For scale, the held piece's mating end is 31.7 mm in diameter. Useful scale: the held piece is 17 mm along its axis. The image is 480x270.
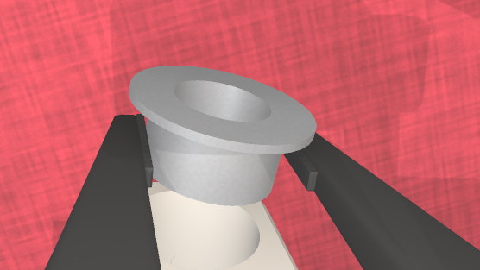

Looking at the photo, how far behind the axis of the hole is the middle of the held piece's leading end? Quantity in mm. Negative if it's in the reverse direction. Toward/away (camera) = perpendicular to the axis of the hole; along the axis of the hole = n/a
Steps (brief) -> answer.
Leading end at (206, 166), hole at (193, 225)
Gap along the axis ≈ 16.0 mm
Pushed straight in, it lands at (199, 225)
Its miss has a component of 1.0 px away from the viewer
Scale that way ≈ 2.39 px/mm
Offset = 1.0 / 2.39 = 0.4 mm
Answer: 0.4
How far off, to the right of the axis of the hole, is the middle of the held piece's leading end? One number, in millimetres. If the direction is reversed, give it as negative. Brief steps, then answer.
Leading end at (206, 166), hole at (193, 225)
Gap along the axis ≈ 16.0 mm
Pushed straight in, it lands at (199, 225)
Its miss has a component of 6.3 px to the right
Scale that way ≈ 4.12 px/mm
Offset = 6.3 / 4.12 = 1.5 mm
Answer: 1.5
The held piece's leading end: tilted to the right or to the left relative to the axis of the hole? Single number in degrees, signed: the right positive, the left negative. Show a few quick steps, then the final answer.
Leading end at (206, 166)
10 mm back along its center line: (215, 128)
If it were straight, that would be at (210, 128)
The difference has a component of 4.9 px to the right
At about 4.35 px/mm, that's 4.9 / 4.35 = 1.1 mm
Its back end leans asin(1.1 / 10) = 6° that way, so its leading end points to the left
Answer: -6
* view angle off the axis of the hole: 56 deg
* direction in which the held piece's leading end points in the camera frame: [-0.18, 0.95, 0.27]
